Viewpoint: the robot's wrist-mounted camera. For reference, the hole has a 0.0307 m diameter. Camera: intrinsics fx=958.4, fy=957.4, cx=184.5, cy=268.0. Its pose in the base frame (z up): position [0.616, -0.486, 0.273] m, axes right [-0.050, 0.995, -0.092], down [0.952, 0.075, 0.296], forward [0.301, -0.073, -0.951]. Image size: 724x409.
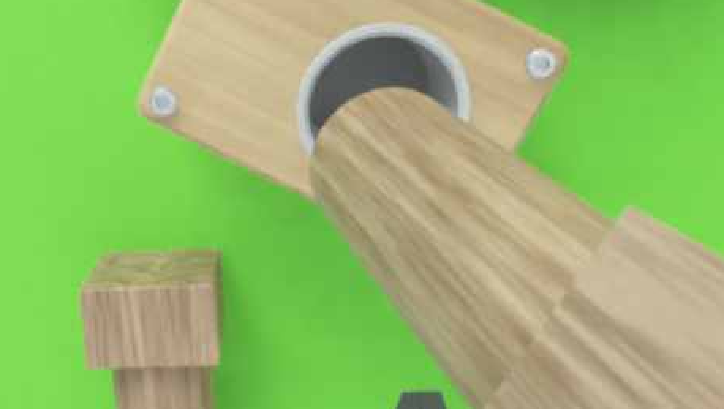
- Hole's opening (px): (383, 112)
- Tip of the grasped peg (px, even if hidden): (381, 160)
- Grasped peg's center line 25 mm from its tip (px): (428, 205)
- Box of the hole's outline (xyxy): [309, 36, 458, 184]
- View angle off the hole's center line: 10°
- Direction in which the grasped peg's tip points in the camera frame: [-0.13, -0.40, 0.91]

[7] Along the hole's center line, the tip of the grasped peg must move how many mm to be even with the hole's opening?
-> Can't tell exactly when looking along the axis: roughly 14 to 35 mm. A look from the side would help.
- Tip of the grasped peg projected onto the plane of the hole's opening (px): (372, 144)
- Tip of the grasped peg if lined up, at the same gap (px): (393, 125)

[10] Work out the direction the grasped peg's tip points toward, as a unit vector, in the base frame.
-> [-0.10, -0.22, -0.97]

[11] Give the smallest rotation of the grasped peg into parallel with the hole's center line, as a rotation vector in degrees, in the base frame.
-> [13, -6, 0]

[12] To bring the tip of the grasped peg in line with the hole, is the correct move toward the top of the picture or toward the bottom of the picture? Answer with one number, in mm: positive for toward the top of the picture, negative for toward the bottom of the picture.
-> 6.7

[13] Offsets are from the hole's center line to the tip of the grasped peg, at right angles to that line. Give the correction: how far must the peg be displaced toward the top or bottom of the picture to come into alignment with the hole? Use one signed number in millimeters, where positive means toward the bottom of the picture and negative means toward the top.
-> -6.7 mm

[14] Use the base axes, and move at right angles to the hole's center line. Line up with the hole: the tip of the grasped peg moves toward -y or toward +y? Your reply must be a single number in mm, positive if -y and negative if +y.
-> -1.5

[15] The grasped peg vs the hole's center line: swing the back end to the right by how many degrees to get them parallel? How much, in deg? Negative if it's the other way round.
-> -13

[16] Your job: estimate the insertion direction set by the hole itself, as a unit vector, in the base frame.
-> [0.00, 0.00, -1.00]

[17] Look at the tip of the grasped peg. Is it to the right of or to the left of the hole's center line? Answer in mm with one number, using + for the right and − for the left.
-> -1.9

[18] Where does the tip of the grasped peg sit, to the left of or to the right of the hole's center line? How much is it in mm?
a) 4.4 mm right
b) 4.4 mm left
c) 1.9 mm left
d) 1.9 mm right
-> c

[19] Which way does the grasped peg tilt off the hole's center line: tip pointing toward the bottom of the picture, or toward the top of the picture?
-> Up

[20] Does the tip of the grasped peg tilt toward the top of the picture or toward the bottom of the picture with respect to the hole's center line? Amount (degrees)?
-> Up, 7°
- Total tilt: 14°
